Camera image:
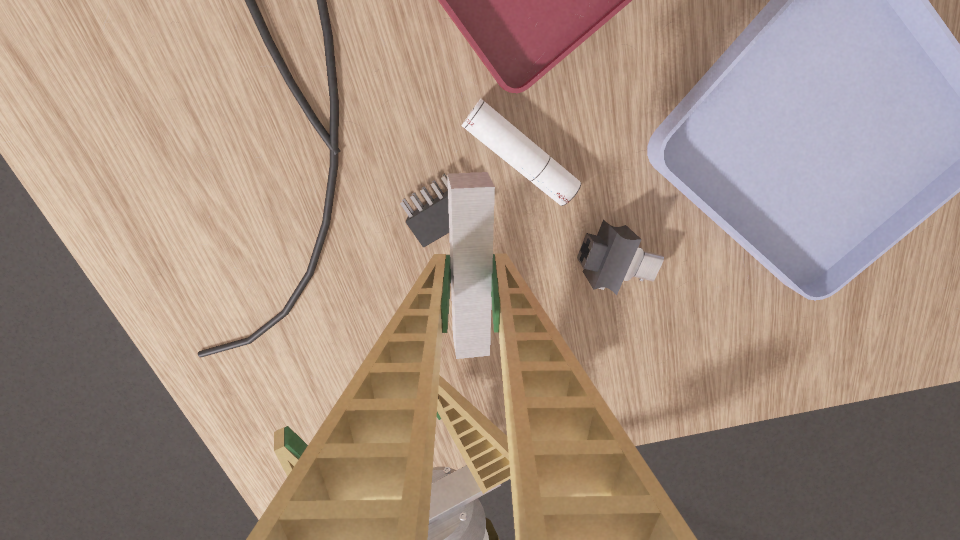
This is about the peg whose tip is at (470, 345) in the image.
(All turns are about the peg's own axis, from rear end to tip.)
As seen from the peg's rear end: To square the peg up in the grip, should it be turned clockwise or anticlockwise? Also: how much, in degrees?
Clockwise, 7°
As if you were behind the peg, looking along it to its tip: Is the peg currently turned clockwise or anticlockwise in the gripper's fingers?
Anticlockwise
